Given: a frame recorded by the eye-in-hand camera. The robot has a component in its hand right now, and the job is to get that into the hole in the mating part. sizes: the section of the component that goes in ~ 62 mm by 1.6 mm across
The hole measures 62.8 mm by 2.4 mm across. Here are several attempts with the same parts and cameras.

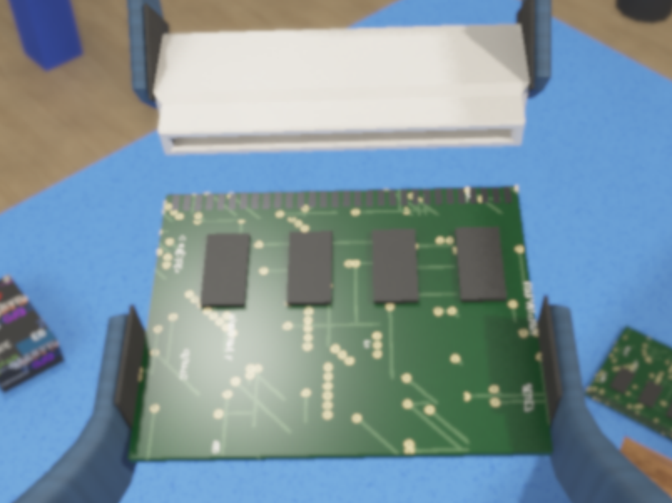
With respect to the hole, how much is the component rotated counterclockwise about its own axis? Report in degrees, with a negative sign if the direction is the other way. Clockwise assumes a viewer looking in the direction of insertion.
0

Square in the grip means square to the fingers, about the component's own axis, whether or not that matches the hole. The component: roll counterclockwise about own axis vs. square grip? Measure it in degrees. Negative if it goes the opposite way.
0

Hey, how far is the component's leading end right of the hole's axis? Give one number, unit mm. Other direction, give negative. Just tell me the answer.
0

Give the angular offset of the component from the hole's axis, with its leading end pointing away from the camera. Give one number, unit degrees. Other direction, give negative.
0

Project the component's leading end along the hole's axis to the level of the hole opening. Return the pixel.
(341, 139)

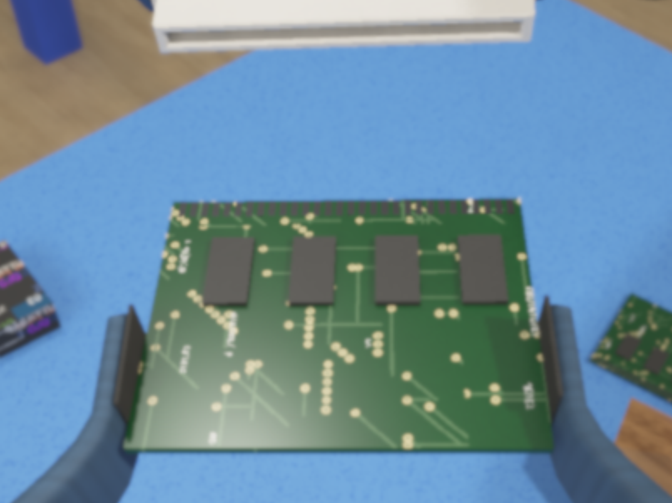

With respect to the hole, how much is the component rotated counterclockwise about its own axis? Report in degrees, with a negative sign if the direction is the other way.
0

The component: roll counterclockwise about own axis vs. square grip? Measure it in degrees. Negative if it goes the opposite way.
0

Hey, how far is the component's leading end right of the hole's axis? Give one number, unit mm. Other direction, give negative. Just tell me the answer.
0

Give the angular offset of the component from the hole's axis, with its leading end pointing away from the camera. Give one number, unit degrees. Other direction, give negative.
5

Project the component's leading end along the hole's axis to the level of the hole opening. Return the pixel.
(346, 107)

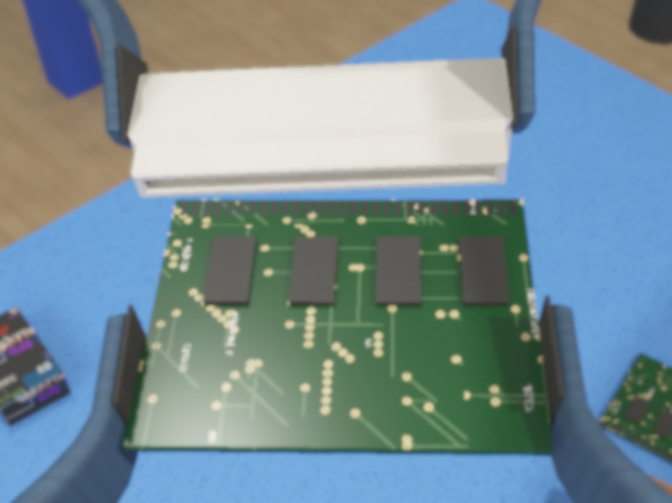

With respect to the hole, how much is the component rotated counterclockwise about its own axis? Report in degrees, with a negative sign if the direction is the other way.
-2

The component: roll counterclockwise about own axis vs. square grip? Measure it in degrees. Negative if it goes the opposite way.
0

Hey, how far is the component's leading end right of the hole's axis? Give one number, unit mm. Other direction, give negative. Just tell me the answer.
5

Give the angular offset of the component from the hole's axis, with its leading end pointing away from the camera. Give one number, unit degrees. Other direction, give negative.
4

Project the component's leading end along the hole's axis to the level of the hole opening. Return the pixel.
(348, 188)

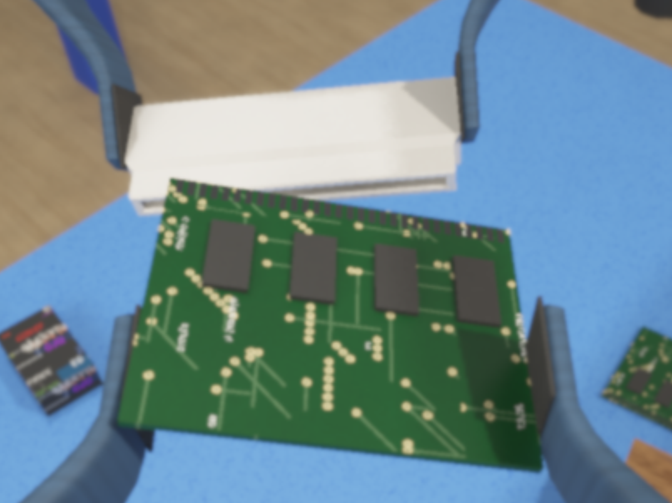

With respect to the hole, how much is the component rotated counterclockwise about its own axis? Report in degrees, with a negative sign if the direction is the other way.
-18

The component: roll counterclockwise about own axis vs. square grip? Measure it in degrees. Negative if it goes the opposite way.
-13

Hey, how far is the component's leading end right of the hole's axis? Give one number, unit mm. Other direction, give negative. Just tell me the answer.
10

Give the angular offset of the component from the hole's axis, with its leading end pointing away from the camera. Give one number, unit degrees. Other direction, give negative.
7

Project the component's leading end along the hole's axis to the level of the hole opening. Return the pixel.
(343, 142)

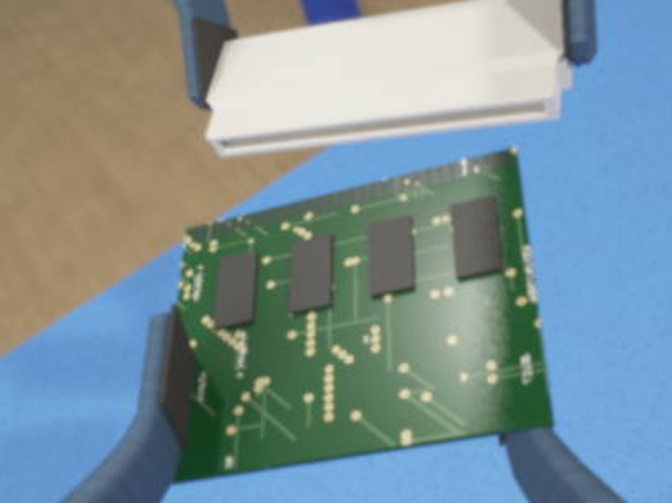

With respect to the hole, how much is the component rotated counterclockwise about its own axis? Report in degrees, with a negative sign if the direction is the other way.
1

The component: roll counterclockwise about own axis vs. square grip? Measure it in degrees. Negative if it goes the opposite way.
18

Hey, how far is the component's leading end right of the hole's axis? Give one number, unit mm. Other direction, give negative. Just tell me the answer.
-3

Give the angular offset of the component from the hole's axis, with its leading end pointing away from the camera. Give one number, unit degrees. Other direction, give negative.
5

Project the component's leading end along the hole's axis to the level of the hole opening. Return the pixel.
(355, 131)

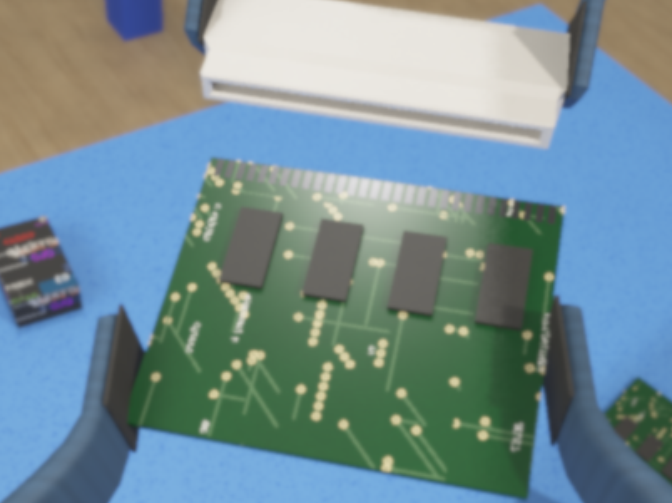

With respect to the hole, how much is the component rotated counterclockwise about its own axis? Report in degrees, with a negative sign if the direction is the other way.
4

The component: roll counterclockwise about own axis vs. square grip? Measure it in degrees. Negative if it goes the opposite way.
1

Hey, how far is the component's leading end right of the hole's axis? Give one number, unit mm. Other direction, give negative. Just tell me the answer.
4

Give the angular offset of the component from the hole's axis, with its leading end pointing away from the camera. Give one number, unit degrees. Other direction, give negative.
-9

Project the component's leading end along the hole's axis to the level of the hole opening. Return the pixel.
(399, 104)

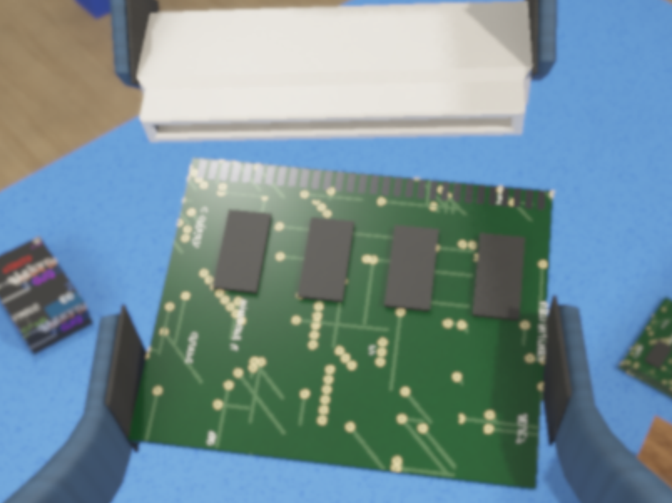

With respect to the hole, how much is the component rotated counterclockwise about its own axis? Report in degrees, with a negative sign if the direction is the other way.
-2

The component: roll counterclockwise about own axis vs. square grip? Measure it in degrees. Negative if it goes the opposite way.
1

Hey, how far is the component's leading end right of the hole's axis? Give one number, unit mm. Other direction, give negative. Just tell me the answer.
7

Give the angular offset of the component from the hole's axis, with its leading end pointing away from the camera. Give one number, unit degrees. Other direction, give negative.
-7

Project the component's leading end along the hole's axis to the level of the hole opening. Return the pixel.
(372, 135)

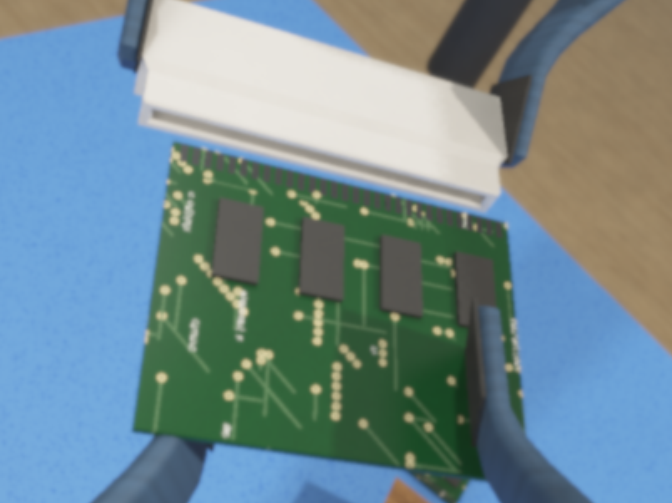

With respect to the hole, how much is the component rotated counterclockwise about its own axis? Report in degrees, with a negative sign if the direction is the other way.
0

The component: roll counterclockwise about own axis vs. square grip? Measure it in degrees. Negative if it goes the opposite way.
-23

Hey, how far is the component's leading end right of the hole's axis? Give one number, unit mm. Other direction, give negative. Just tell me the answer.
4

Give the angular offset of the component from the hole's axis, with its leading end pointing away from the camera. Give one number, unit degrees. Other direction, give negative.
-3

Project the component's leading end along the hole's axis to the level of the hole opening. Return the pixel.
(349, 160)
